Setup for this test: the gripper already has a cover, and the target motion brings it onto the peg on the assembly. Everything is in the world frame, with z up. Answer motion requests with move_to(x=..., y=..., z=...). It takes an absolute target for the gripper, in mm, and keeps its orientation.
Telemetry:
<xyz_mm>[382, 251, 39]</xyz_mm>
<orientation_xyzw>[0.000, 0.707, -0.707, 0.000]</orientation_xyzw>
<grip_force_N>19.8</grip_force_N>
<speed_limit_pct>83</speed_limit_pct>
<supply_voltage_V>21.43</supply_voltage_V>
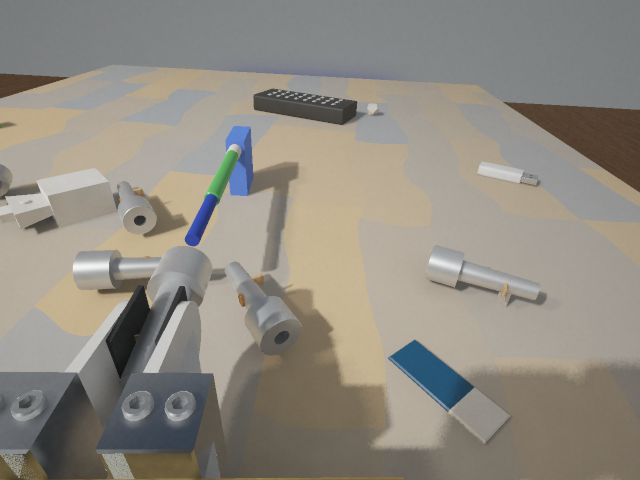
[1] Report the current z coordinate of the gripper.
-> 39
